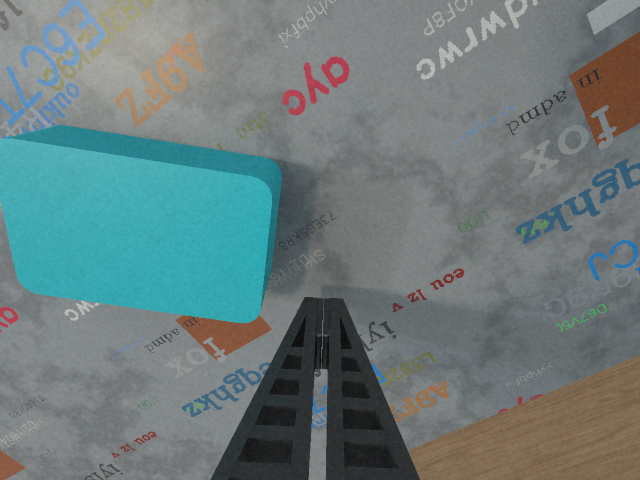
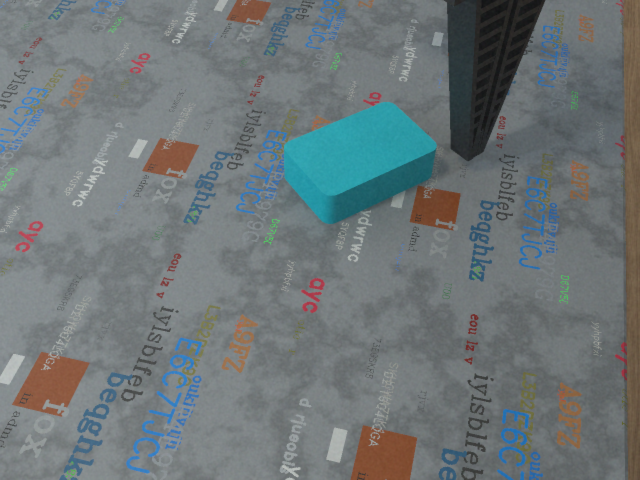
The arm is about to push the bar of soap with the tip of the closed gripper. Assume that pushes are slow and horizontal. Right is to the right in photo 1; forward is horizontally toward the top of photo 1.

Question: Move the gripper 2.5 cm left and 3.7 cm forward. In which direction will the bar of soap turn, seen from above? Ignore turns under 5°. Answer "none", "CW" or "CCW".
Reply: CCW

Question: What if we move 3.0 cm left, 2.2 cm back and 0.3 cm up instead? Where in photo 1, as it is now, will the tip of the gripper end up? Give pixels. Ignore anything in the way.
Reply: [246, 364]
